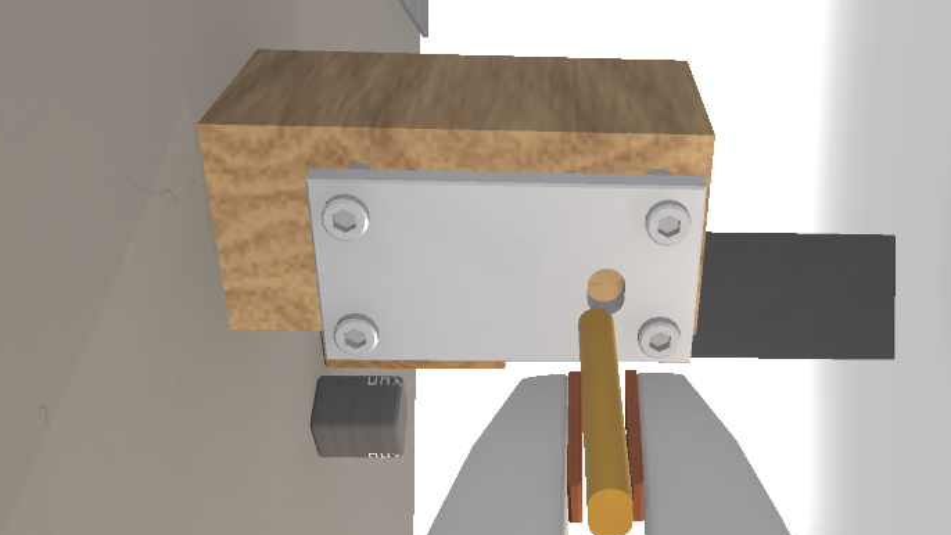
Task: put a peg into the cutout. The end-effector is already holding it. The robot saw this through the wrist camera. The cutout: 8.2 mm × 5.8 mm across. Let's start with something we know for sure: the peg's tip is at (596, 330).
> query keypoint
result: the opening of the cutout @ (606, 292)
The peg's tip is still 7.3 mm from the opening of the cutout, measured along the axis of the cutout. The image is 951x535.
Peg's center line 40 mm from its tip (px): (609, 504)
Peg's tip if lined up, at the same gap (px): (608, 315)
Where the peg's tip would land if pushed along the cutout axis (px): (594, 306)

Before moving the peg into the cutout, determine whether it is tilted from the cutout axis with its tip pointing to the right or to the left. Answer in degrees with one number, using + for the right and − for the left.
0
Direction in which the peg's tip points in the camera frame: [-0.04, -0.51, 0.86]

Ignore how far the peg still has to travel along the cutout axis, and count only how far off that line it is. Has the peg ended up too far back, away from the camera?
Yes

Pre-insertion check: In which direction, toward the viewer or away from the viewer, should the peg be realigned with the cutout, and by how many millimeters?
Toward the viewer, 2.4 mm
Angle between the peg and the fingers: 5°

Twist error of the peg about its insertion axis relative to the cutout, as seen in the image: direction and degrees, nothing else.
counterclockwise 4°
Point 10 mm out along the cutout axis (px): (609, 325)
